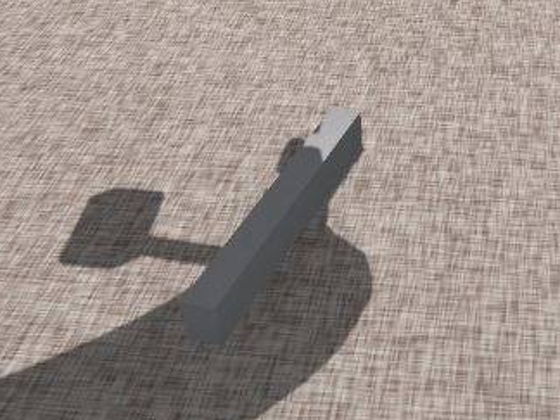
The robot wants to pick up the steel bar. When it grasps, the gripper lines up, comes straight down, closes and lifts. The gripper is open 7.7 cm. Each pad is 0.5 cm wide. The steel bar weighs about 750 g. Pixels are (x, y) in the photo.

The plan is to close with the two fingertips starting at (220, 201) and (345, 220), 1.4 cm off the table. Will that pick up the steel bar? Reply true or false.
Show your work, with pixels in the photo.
Way in: clear.
The fingers overlap it by 1.1 cm from their tips.
Width at the pads: 1.9 cm
Once gripped, the pads press on it head-on.
Weight: about 750 g
Center of mass: (284, 212), 0.1 cm horizontally from the middle of where it's gripped
The pads can hold that.
Answer: true
